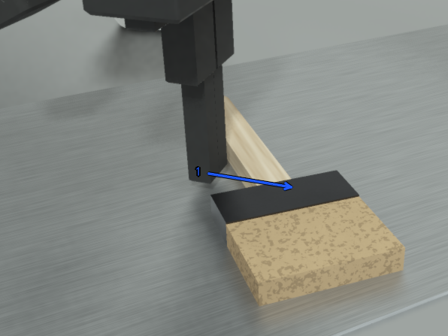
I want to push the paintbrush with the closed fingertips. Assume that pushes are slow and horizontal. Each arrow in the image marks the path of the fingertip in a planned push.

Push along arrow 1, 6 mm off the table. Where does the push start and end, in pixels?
From (208, 173) to (290, 187)

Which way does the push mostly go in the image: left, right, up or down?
right

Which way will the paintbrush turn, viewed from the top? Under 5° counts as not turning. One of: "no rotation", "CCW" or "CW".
CW
